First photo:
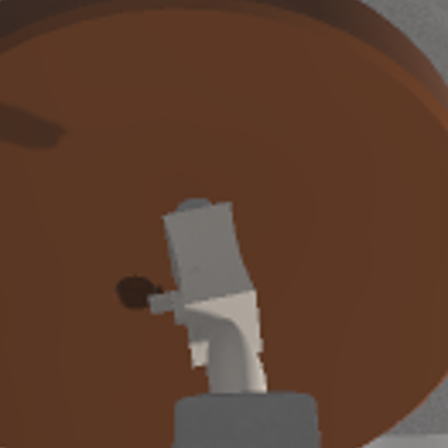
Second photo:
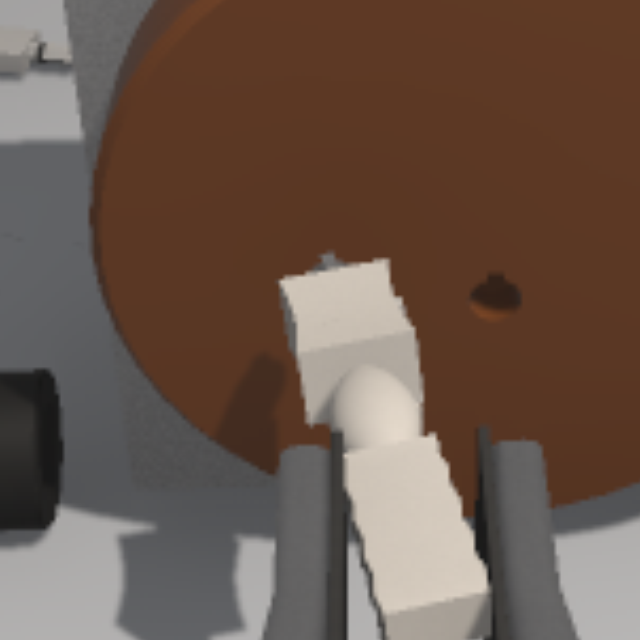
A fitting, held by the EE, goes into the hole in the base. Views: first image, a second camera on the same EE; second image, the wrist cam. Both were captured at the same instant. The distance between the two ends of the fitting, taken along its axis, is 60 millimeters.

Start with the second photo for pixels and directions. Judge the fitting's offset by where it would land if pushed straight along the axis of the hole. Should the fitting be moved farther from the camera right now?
Yes
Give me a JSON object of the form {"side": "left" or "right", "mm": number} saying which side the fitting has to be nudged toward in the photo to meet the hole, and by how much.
{"side": "right", "mm": 19}
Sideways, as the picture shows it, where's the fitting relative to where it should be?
Too far left
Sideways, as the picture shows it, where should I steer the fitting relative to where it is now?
Further right
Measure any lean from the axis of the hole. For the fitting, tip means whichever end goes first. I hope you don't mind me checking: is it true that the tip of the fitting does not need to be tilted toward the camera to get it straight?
No
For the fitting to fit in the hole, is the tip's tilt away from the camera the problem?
Yes
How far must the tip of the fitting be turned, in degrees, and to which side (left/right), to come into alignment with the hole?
10 degrees, right
